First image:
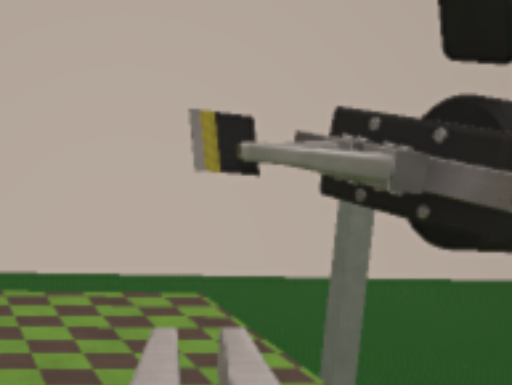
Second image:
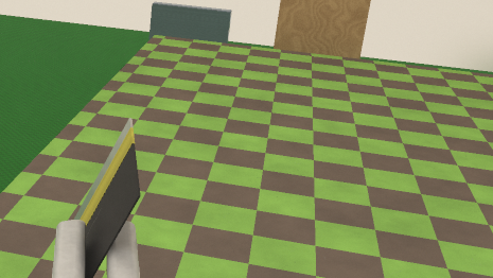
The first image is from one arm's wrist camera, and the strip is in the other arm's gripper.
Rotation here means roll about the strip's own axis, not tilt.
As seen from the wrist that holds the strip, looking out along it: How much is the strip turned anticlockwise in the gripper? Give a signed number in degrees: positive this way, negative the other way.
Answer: -26.1
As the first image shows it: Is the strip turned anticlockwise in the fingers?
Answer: Yes
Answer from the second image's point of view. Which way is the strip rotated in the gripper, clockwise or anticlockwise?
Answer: Clockwise
